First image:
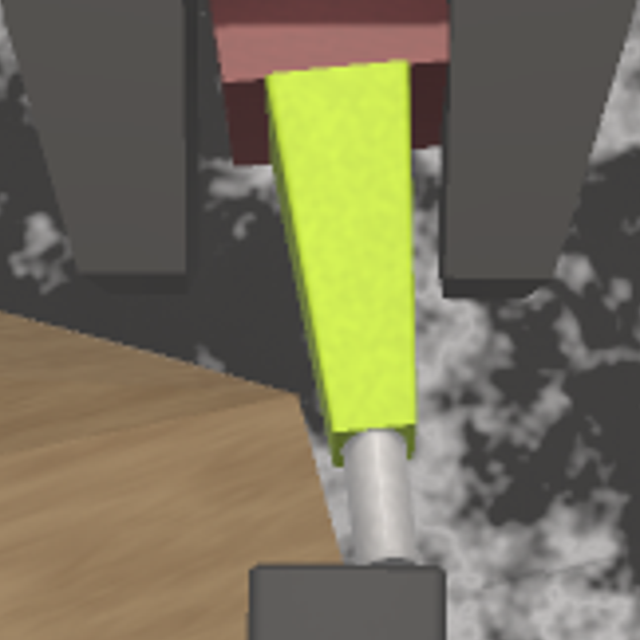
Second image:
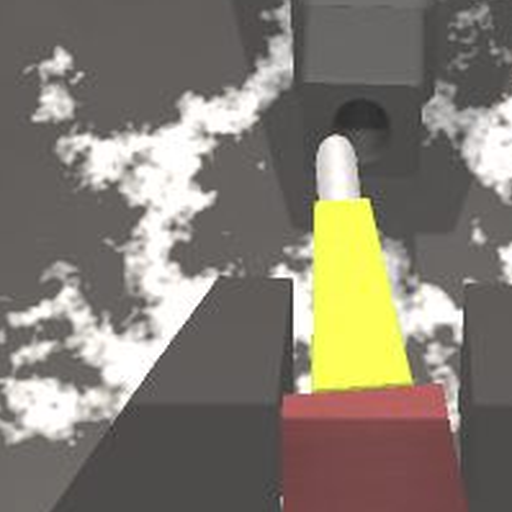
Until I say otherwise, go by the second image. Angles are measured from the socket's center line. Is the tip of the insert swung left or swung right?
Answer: It's swung left.
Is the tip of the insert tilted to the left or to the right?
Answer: The tip is tilted to the left.
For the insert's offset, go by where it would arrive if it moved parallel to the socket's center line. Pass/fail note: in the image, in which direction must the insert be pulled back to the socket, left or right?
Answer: Right
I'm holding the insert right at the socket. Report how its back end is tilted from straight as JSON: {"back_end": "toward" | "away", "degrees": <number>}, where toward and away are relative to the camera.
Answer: {"back_end": "toward", "degrees": 2}
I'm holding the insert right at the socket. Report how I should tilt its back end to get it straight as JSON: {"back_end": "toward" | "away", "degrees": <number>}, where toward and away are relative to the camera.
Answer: {"back_end": "away", "degrees": 2}
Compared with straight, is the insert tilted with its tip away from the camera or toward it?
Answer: It's tilted with its tip away from the camera.
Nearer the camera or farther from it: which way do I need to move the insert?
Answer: Nearer the camera.
